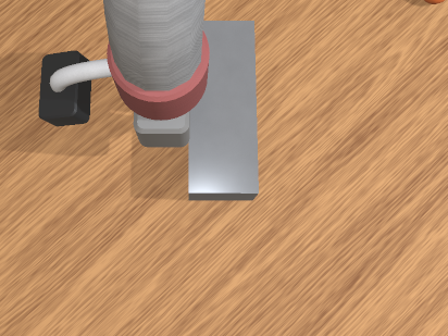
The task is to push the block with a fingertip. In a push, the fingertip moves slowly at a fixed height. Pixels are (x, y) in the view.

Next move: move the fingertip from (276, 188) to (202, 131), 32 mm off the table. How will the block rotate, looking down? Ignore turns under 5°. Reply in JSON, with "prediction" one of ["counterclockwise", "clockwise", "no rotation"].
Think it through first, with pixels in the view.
In the view, it goes mostly left.
The center of mass is at (221, 111).
The push's line passes below the center of mass.
Pushing left, below the center of mass, turns it clockwise.
Answer: {"prediction": "clockwise"}
